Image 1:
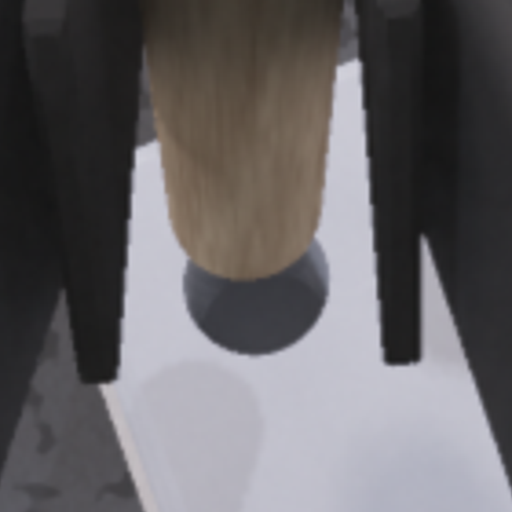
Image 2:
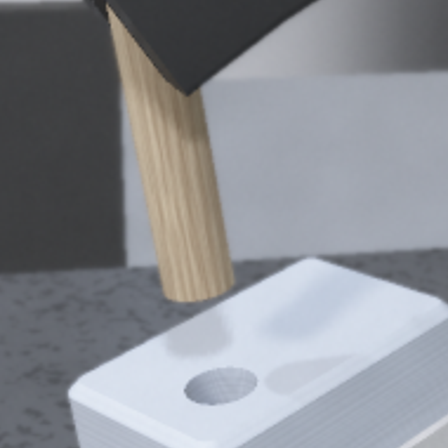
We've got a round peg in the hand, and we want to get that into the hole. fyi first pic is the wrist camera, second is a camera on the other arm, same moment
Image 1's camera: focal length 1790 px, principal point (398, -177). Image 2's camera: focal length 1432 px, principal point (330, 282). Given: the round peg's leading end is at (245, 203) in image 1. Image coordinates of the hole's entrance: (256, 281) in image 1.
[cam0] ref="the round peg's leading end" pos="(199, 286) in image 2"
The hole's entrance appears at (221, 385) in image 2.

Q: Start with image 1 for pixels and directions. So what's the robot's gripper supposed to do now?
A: Swing the round peg's rear end 3 deg left, pivoting on its leading end. Move the round peg 1 mm to the near side. Then guide it straight in.
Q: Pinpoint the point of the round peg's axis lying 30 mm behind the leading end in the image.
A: (242, 31)
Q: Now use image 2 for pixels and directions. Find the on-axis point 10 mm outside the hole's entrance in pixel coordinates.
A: (211, 327)
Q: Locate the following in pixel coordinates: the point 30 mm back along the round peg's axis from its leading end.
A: (162, 88)
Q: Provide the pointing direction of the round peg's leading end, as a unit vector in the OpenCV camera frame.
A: [0.13, 0.91, 0.40]
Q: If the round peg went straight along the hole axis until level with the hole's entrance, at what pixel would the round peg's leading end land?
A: (216, 387)
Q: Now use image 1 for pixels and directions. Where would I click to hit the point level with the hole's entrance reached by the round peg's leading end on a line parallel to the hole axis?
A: (256, 270)
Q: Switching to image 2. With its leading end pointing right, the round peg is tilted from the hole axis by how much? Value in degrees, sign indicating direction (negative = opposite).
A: 1
